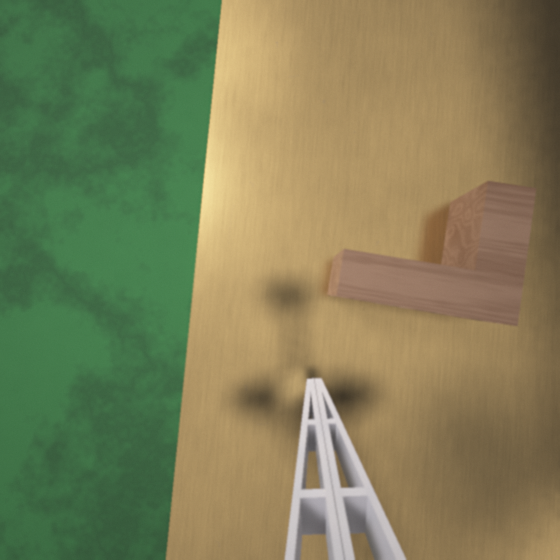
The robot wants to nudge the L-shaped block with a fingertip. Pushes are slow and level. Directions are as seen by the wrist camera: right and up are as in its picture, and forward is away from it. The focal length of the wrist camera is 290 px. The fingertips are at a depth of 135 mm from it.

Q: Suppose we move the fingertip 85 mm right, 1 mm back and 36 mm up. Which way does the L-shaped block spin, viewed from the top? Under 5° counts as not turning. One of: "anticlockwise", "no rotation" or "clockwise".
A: anticlockwise

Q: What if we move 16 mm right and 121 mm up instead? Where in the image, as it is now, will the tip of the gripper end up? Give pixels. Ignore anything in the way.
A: (348, 127)

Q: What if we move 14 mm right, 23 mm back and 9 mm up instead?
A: (358, 387)

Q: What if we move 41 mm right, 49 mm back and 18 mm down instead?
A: (470, 510)

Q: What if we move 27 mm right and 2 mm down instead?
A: (372, 392)
